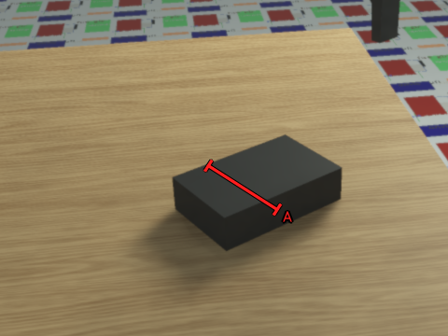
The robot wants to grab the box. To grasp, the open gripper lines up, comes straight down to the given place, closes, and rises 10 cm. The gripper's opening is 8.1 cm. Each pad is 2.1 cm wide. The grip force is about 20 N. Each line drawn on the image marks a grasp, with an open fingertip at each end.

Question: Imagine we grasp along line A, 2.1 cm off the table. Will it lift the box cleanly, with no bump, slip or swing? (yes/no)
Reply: yes
